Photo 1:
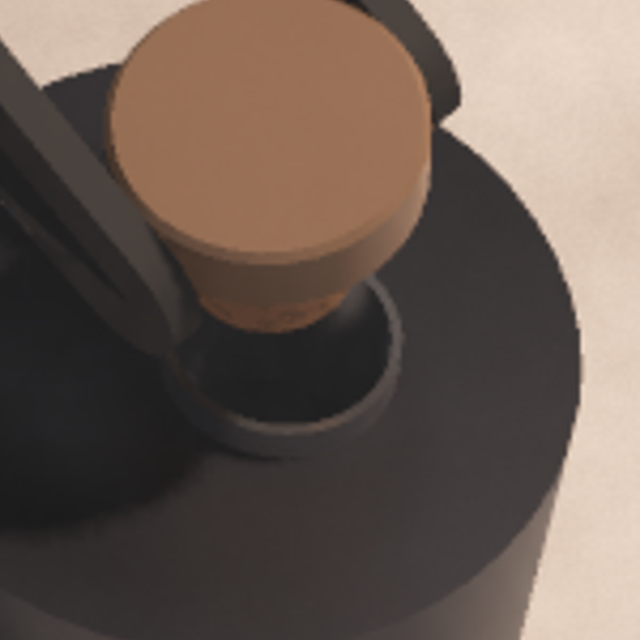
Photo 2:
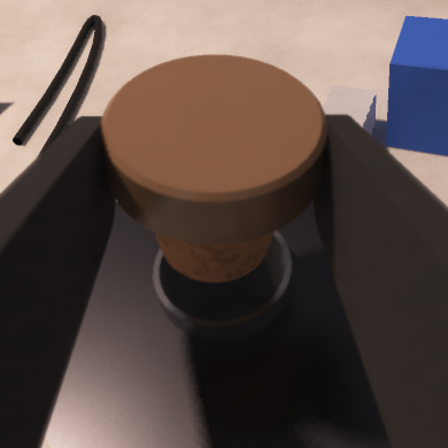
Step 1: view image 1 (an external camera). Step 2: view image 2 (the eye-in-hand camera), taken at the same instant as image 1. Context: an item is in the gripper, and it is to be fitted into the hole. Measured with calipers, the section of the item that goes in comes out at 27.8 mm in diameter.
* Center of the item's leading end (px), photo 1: (269, 255)
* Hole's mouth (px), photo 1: (282, 333)
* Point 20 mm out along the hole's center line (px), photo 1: (294, 242)
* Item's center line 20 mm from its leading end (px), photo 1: (268, 172)
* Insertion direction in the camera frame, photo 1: [0.00, 0.56, 0.83]
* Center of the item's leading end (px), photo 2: (214, 237)
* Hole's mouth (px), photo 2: (221, 264)
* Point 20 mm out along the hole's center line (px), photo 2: (208, 203)
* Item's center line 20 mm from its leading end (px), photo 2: (213, 165)
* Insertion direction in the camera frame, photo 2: [0.15, 0.75, 0.64]
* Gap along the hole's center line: 13.8 mm
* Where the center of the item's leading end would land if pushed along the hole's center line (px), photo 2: (222, 277)
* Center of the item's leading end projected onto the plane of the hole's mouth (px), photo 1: (261, 317)
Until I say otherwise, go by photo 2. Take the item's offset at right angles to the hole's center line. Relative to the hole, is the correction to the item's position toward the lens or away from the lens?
Away from the lens
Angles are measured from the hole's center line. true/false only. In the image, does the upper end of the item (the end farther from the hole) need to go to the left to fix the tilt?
true
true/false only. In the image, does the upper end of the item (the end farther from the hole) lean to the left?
false
